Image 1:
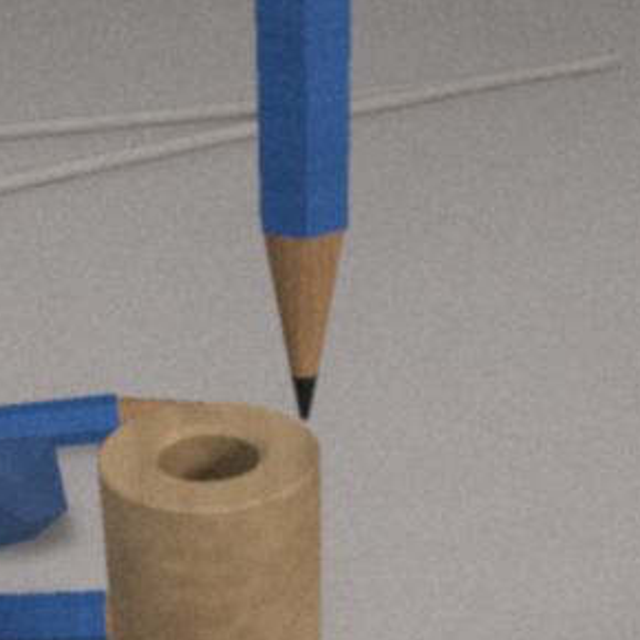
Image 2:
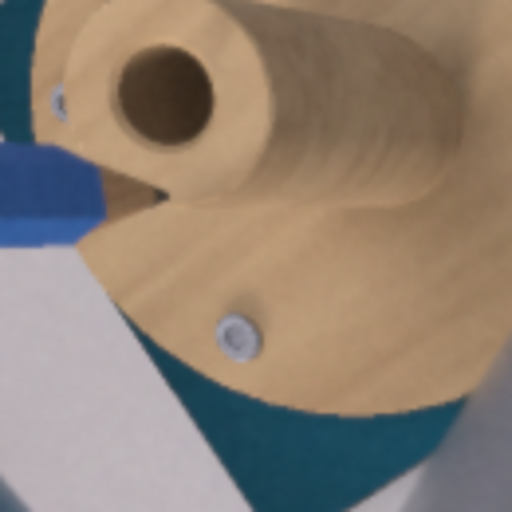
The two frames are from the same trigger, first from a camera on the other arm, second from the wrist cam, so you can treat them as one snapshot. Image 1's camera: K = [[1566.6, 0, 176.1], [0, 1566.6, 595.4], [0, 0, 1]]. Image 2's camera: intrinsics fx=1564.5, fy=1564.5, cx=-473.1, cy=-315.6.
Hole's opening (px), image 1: (208, 451)
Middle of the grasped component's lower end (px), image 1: (304, 417)
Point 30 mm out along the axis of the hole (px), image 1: (197, 201)
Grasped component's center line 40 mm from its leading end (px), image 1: (302, 49)
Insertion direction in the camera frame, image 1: [0.05, 0.83, 0.56]
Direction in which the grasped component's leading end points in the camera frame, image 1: [0.05, 0.83, 0.56]
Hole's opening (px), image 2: (161, 94)
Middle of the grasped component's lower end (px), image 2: (166, 195)
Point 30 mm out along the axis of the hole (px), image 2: (30, 81)
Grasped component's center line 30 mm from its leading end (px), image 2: (28, 194)
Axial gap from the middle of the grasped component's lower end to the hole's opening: 6.3 mm
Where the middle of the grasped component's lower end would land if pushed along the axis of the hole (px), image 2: (191, 195)
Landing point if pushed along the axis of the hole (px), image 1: (304, 467)
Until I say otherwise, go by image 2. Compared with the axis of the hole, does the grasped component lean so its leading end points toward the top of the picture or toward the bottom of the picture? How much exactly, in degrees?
0.0 degrees
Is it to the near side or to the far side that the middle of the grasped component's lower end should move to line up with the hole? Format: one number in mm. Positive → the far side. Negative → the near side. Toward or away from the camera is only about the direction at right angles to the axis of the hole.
+2.9
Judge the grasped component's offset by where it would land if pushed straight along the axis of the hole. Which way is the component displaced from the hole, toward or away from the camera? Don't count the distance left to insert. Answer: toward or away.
toward
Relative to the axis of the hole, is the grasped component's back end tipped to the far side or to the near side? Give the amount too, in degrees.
0.0 degrees
